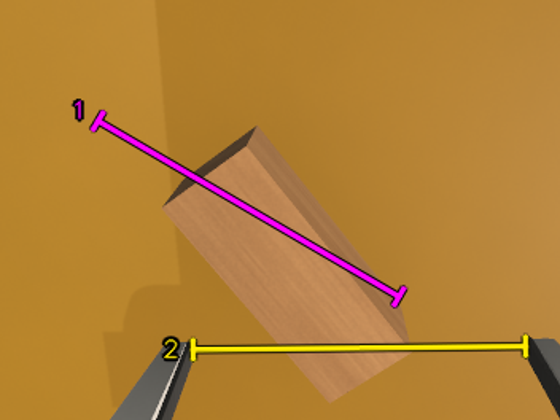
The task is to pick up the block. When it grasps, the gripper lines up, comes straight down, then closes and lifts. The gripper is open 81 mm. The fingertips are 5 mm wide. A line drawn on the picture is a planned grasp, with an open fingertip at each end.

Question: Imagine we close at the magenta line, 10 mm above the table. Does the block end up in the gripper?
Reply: No.
